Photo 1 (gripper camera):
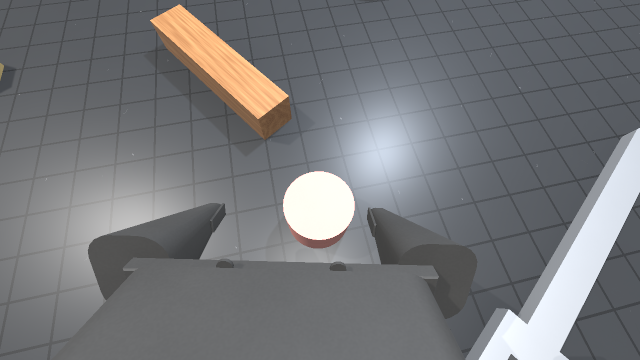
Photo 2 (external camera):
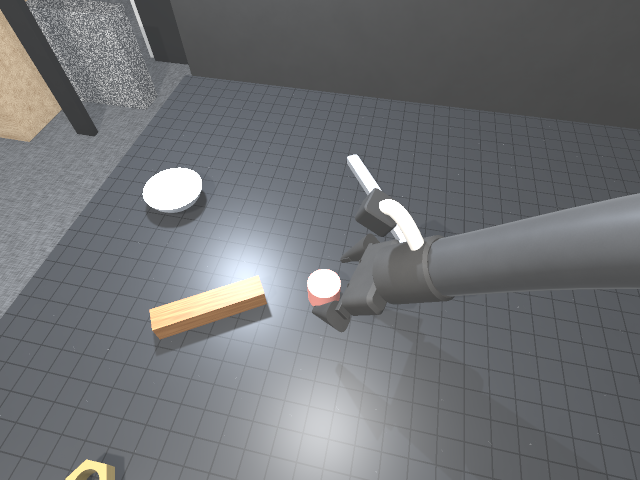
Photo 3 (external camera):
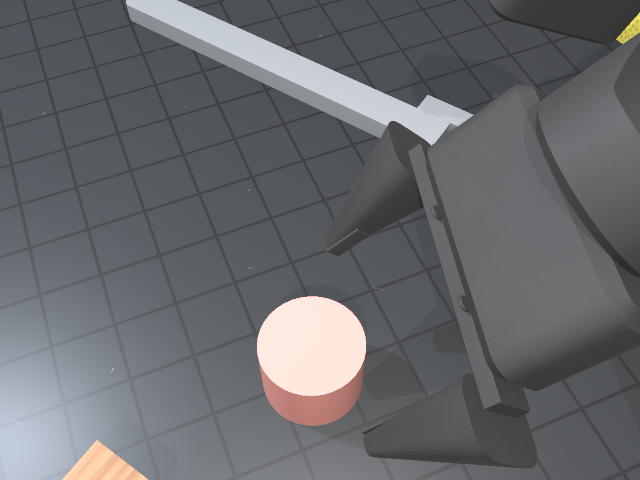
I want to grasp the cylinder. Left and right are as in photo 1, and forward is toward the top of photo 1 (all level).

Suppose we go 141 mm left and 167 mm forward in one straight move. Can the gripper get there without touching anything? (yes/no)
yes
